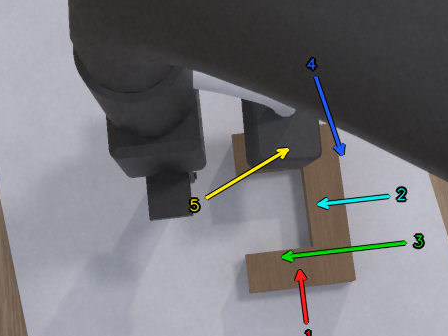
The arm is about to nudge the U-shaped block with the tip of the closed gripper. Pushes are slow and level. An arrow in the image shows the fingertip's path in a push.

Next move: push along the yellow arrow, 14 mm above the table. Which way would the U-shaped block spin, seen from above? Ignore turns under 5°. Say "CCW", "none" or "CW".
CW
